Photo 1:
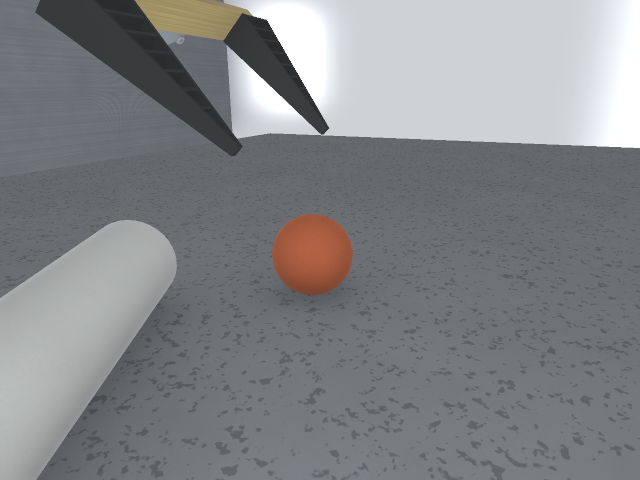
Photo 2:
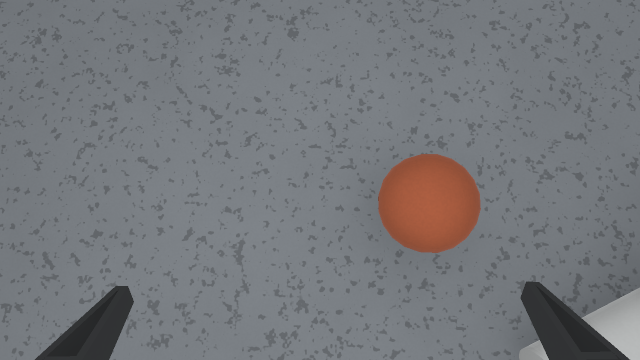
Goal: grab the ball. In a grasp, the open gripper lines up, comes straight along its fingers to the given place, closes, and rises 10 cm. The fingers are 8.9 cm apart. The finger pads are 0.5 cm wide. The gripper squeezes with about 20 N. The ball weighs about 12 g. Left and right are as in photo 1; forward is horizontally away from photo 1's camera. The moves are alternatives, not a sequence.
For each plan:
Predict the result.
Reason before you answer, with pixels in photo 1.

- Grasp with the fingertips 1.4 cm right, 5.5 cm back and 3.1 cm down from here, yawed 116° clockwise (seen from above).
Open fingertips: (255, 213) and (411, 267)
Their height above the table: 2.9 cm
Way in: clear.
The fingers overlap it by 0.9 cm from their tips.
They meet a corner or a slope.
That's too steep for friction to hold.
Answer: It slips out of the fingers as they lift.

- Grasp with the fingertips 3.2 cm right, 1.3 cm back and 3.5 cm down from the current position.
Open fingertips: (320, 244) and (381, 196)
Their height above the table: 2.5 cm
Way in: a finger hits the ball at (298, 228).
Answer: A finger hits the ball on the way in.

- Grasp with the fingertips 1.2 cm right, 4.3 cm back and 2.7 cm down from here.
Open fingertips: (257, 251) and (349, 194)
Their height above the table: 3.3 cm
Way in: clear.
The fingers overlap it by 0.3 cm from their tips.
They meet a corner or a slope.
That's too steep for friction to hold.
Answer: It slips out of the fingers as they lift.
